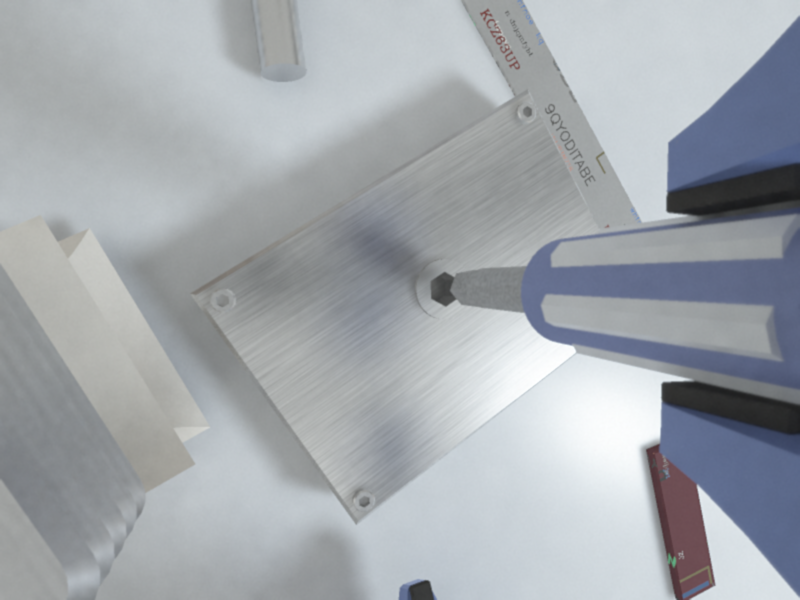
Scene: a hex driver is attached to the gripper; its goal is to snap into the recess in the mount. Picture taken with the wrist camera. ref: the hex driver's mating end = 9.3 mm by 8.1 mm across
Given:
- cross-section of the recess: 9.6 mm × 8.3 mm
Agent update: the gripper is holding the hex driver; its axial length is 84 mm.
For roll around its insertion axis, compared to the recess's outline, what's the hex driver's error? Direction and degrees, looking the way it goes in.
Clockwise 22°

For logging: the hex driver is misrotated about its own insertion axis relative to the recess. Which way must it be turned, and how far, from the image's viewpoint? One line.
counterclockwise 22 degrees

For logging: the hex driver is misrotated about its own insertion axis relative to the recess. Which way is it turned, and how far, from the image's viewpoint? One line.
clockwise 22 degrees

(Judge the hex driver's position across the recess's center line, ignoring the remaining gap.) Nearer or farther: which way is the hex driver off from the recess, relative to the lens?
Farther

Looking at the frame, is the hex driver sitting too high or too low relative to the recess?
Too high

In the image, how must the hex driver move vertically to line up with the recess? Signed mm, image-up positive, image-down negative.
-0.8 mm

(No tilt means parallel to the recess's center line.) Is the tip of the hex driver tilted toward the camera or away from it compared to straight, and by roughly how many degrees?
Toward the camera, 2°

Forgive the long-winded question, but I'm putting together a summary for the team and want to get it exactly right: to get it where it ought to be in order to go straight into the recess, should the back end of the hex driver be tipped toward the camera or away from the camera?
Toward
